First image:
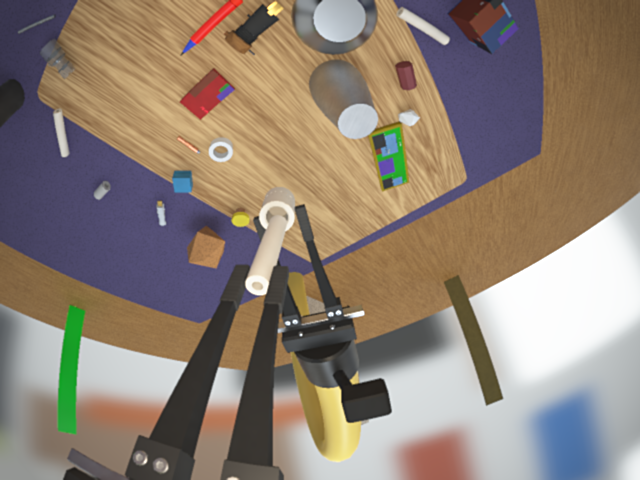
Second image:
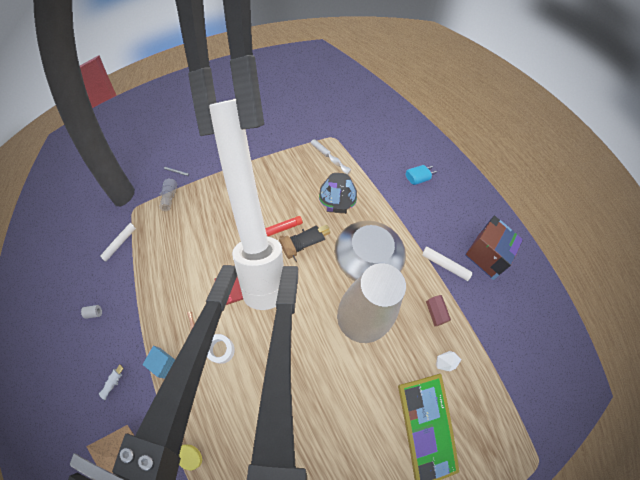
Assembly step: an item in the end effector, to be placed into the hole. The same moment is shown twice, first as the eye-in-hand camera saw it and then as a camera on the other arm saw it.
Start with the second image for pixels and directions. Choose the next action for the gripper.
Swing the item's rear end 5 degrees right and 3 degrees closer to the camera, pivoting on its tip. Shift the item 3 mm farther from the camera. Then guide it straight in.
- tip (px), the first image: [278, 223]
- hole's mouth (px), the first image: [276, 217]
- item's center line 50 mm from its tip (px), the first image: [266, 259]
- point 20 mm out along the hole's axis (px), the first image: [274, 229]
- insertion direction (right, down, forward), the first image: [-0.07, -0.50, 0.86]
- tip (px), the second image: [255, 246]
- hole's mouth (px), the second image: [256, 249]
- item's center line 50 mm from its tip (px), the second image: [234, 156]
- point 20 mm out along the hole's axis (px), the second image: [251, 218]
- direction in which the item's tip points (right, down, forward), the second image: [0.09, 0.84, 0.53]
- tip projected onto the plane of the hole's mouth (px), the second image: [256, 252]
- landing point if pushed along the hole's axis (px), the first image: [278, 220]

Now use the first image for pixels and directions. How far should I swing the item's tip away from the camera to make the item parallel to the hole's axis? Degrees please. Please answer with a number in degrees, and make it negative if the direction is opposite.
1
